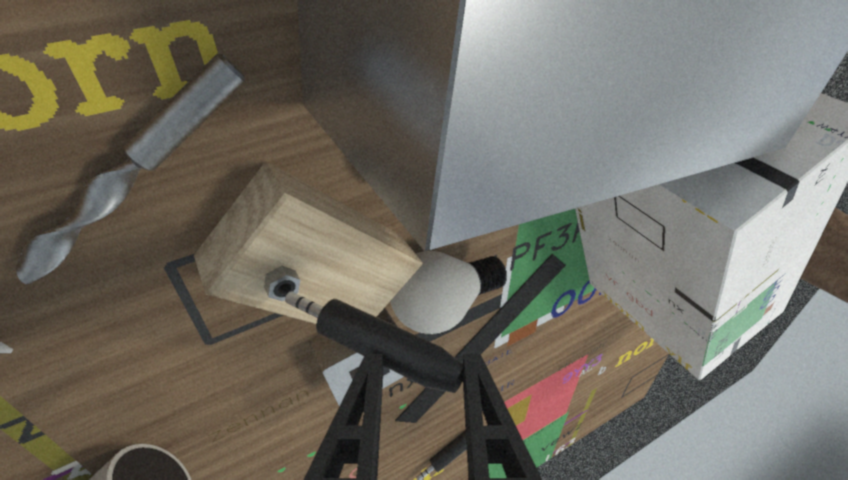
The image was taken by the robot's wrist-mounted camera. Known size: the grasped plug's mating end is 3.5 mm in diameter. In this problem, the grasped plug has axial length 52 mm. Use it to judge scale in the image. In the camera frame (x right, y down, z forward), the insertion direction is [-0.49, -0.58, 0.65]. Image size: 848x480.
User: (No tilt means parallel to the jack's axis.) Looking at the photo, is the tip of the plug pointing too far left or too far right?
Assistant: It's pointing too far left.
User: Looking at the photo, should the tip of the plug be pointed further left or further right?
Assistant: It should be pointed further right.
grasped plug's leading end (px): x=288, y=296
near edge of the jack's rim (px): x=282, y=284
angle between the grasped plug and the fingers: 60°
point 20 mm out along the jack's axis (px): x=308, y=340
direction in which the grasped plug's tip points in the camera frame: [-0.87, -0.32, 0.38]
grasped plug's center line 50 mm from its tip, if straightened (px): x=363, y=457
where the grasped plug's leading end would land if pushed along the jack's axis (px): x=284, y=288
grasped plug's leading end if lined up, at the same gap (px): x=288, y=296
